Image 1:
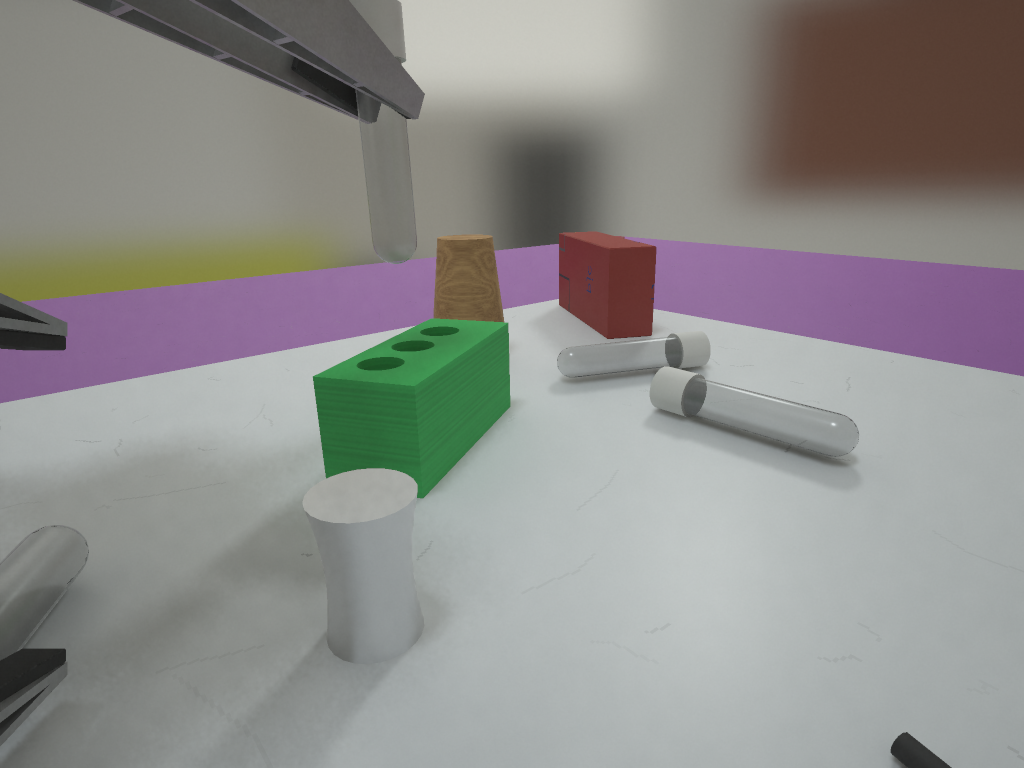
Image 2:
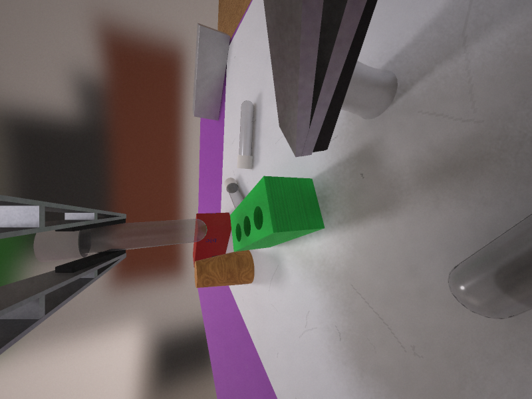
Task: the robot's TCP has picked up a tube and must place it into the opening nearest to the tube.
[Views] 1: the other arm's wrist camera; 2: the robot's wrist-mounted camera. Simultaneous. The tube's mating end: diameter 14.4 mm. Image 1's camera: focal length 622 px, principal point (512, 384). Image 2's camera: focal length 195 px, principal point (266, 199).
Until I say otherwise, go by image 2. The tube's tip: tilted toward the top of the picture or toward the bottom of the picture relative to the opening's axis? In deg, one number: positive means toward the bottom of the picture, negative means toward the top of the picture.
-1
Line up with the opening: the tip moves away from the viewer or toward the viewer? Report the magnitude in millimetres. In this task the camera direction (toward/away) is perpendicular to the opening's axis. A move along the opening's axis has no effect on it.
Away, 4 mm
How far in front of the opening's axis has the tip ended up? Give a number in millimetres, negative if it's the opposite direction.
+4
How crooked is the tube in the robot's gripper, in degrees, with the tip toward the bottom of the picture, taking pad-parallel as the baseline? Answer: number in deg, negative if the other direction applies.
-1
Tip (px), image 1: (397, 263)
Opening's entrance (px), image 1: (413, 345)
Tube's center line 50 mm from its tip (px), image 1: (380, 96)
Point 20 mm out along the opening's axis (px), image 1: (408, 288)
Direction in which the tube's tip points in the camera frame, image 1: [0.04, 0.95, 0.32]
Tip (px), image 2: (206, 229)
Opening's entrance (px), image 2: (246, 226)
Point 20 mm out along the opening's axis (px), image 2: (219, 228)
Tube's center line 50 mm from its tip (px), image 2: (109, 237)
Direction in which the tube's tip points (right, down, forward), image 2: [0.90, -0.02, 0.44]
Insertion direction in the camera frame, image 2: [0.90, 0.00, 0.43]
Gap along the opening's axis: 29 mm
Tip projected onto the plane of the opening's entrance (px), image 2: (249, 226)
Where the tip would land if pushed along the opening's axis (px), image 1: (403, 348)
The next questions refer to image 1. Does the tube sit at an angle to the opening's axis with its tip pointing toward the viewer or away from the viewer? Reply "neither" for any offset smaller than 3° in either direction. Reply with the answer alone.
neither
